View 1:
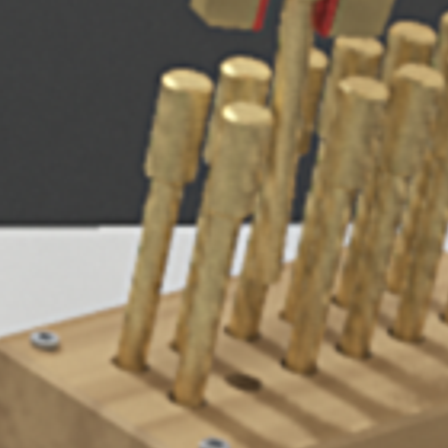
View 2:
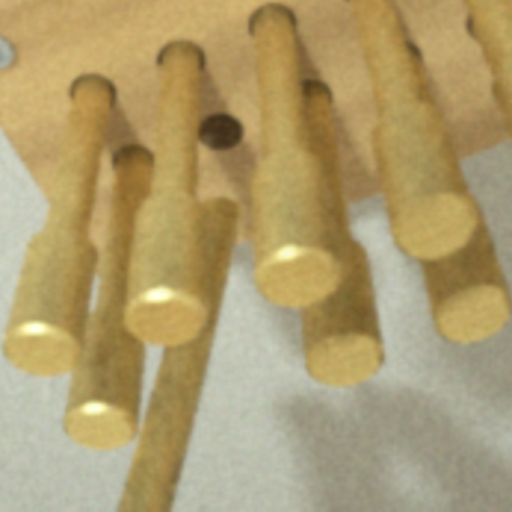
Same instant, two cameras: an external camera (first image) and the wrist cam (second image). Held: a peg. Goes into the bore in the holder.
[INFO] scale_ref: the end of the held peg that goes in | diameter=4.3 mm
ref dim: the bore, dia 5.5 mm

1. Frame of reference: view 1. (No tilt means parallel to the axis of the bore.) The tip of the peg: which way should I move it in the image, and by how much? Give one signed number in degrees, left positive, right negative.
4.2°

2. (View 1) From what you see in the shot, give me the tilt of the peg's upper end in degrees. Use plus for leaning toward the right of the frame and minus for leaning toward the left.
-4.2°

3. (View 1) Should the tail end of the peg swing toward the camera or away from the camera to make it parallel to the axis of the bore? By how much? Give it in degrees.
11.7 degrees away

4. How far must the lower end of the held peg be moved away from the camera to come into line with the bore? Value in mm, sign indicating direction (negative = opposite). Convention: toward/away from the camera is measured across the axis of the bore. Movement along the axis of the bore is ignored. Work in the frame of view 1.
-0.7
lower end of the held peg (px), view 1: (265,275)
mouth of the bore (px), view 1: (244,382)
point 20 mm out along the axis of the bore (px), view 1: (273,251)
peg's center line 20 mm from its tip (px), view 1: (281,153)
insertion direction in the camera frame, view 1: [-0.12, 0.87, 0.48]
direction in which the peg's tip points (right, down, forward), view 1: [0.00, 0.77, 0.64]
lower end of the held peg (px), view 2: (221,210)
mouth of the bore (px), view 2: (220,132)
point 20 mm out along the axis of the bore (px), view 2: (221,240)
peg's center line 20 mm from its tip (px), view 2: (184,362)
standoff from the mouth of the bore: 15.9 mm
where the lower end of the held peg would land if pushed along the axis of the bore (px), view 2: (220,126)
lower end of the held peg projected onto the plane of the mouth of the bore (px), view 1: (242,379)

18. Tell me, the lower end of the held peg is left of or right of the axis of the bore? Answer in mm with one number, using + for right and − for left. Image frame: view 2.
0.0

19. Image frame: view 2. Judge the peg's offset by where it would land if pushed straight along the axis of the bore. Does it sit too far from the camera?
No.

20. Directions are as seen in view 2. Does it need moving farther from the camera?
Yes.
